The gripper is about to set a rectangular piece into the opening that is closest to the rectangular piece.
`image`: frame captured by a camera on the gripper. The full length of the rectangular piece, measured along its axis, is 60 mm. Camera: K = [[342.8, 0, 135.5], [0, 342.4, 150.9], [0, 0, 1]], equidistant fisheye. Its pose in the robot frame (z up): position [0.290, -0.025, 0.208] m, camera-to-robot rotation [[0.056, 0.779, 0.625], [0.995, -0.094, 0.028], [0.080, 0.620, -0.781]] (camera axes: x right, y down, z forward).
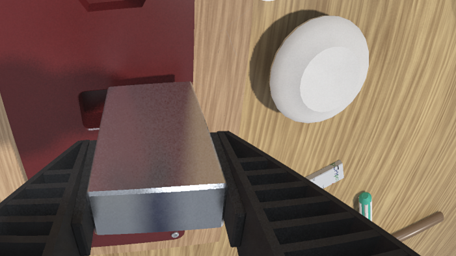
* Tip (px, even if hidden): [150, 99]
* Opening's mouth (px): [123, 107]
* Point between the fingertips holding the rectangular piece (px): [154, 150]
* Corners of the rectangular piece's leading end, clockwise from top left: [109, 88], [189, 82], [190, 111], [113, 117]
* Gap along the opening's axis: 7.9 mm
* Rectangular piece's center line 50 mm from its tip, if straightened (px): [173, 199]
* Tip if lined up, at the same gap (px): [124, 118]
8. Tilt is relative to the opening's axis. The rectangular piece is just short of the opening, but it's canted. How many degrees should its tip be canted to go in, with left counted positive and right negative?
+4°
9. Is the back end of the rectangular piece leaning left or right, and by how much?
Left, 4°
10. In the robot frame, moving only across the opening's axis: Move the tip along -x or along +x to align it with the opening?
+x
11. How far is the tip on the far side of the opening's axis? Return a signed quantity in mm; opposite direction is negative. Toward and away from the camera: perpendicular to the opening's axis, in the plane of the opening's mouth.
-6.3
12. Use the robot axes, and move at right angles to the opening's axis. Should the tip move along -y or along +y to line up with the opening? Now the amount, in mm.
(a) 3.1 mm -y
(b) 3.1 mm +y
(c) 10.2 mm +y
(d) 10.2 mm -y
d
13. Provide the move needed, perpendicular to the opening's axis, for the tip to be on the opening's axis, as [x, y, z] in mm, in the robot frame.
[7.1, -10.2, 0.0]
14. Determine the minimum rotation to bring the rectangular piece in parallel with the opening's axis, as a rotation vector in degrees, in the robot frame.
[-5, 6, 0]
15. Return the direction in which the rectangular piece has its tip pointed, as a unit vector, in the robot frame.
[0.10, 0.08, -0.99]
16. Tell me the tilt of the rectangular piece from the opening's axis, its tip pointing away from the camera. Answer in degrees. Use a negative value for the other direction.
6
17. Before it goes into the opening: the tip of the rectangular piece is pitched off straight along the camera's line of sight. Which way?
Away from the lens
